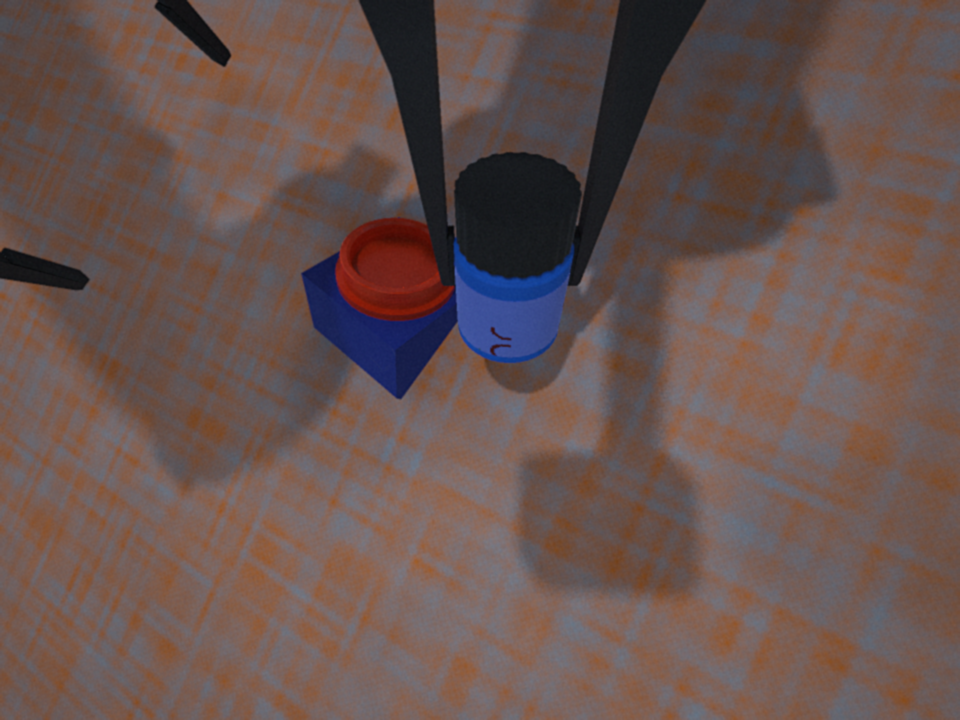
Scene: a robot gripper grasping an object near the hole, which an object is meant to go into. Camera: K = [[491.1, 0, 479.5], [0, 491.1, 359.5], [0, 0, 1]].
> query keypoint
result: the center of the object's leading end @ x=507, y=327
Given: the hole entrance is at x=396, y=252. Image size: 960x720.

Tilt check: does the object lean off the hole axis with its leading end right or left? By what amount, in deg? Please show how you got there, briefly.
Leading end at x=507, y=327
30 mm back along its center line: x=514, y=234
If it were straight, that would be at x=531, y=235
The difference has a component of 17.2 px left
At about 4.78 px/mm, that's 17.2 / 4.78 = 3.6 mm
Its tail end leans asin(3.6 / 30) = 7° that way, so its leading end points right
So: 7 deg right
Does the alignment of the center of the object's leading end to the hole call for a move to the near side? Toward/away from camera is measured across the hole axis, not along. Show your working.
Leading end at x=507, y=327, hole at x=396, y=252
Gap along the axis ≈ 9.0 mm
Pushed straight in, it lands at x=502, y=348
Its miss has a component of 84.3 px to the near side
Scale that way ≈ 2.54 px/mm
Offset = 84.3 / 2.54 = 33.2 mm
So: No
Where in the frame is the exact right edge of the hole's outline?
x=443, y=257
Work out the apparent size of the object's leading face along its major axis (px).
83
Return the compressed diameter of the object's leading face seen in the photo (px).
64
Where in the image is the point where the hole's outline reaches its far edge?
x=402, y=222
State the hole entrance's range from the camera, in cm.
15.6 cm
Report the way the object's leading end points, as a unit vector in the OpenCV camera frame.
[0.00, 0.59, 0.81]
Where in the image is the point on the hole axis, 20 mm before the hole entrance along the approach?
x=395, y=196
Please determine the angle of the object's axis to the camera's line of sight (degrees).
40
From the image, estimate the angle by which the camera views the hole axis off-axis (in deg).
48
